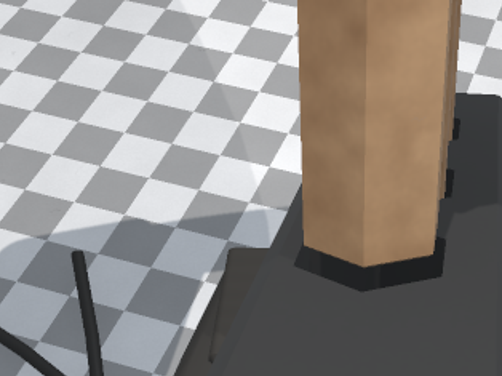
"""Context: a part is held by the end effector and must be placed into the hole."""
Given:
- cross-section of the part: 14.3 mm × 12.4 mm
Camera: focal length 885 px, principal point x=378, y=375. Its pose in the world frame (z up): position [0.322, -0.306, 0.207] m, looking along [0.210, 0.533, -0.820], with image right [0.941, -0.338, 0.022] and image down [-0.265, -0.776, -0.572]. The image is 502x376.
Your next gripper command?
It's lined up and straight, so guide it straight in.
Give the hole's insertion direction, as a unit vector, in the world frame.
[-0.12, -0.34, -0.93]
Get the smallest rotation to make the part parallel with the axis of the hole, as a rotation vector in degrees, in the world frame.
[0, 0, 0]
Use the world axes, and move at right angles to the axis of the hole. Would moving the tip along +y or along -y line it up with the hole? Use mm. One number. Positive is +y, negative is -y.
0.0
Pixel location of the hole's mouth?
x=372, y=252
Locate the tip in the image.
x=372, y=236
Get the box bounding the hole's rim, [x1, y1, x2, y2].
[295, 219, 445, 290]
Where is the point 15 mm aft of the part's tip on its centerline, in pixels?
x=375, y=82
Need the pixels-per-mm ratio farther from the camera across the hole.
4.5
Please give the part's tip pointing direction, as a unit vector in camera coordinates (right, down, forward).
[-0.02, 0.83, 0.56]
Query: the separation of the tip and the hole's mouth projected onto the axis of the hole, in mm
1.7
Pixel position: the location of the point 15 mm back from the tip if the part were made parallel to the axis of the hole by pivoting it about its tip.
x=375, y=82
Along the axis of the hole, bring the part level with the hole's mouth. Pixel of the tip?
x=372, y=252
